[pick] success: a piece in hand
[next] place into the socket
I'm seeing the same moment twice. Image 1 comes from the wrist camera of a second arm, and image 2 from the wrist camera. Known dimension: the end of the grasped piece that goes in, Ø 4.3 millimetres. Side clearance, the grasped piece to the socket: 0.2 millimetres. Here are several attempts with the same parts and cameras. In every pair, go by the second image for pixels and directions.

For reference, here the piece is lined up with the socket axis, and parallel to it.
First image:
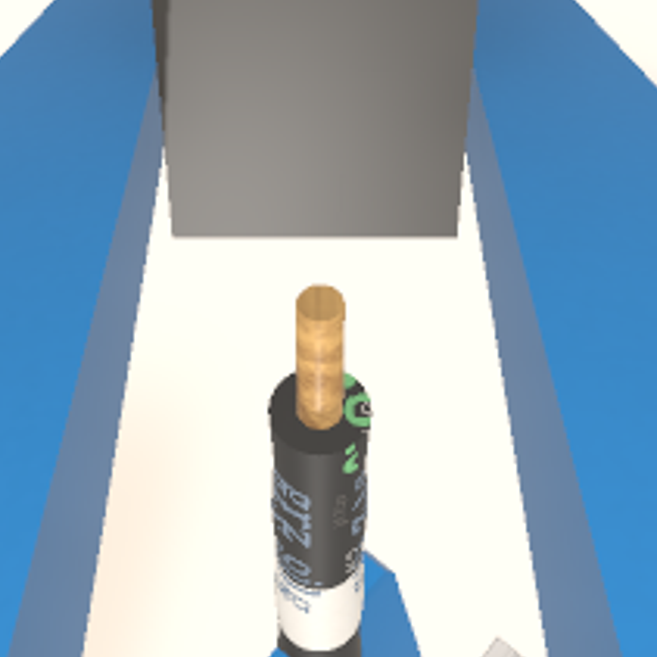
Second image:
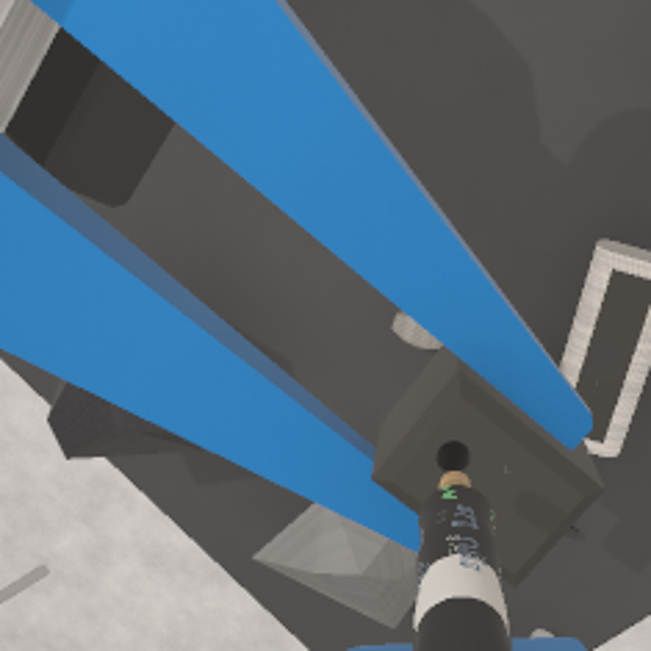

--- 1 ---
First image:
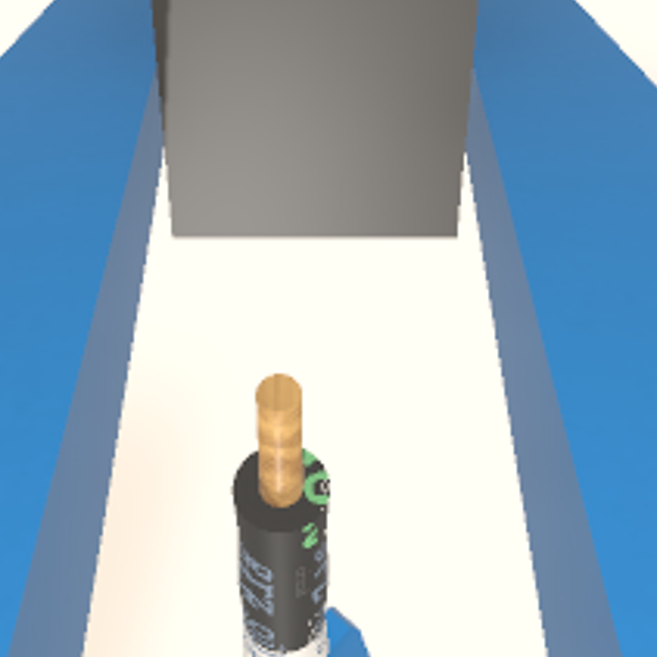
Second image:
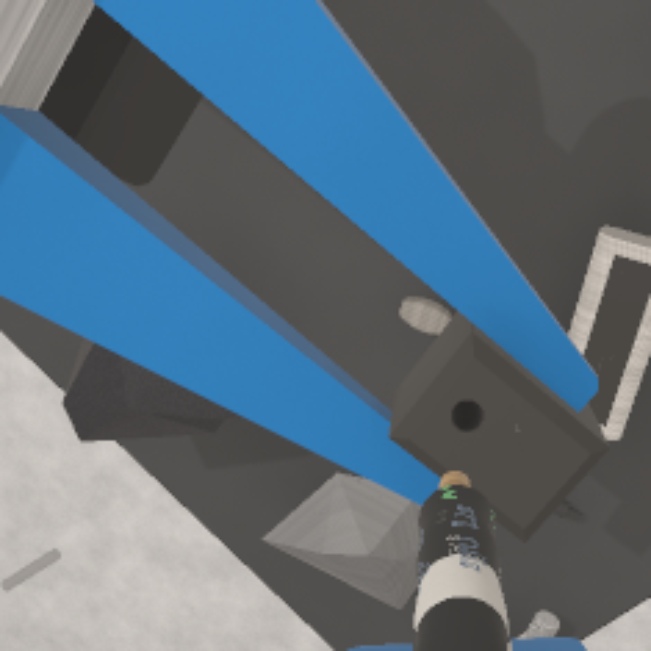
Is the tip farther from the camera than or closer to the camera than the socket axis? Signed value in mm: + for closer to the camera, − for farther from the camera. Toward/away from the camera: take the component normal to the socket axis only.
-2.8
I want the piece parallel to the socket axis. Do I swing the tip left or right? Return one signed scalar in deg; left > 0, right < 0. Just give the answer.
0
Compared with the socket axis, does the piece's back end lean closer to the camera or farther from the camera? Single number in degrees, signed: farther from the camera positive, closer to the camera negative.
0

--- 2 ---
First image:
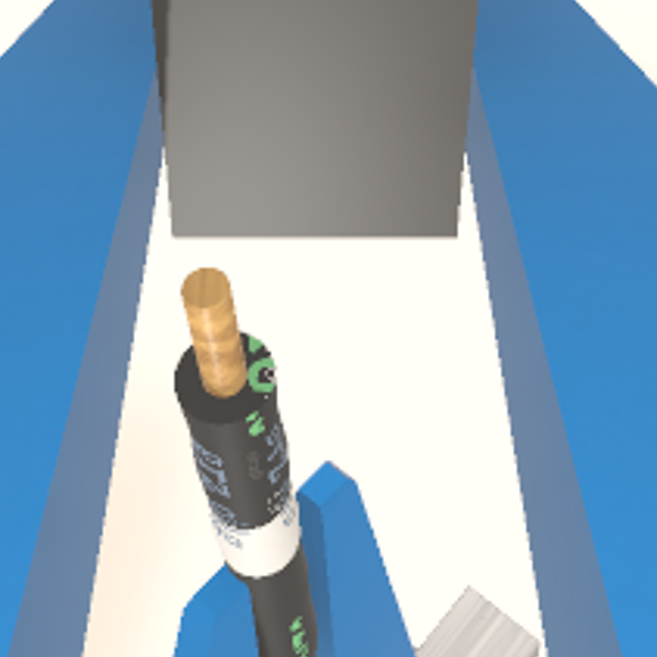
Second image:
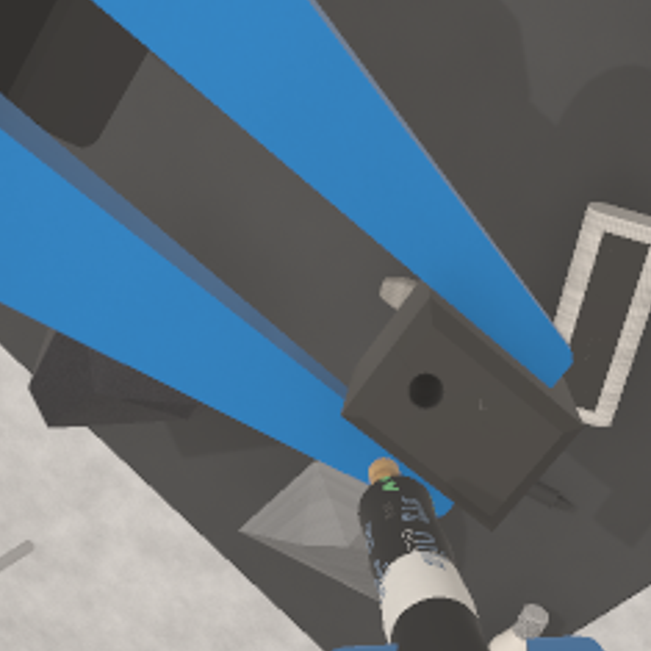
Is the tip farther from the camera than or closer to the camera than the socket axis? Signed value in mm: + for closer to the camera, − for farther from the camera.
-8.7
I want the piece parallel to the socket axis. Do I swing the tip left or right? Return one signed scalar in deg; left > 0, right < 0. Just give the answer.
-9
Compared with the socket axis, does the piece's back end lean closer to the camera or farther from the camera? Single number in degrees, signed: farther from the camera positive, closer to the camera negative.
1
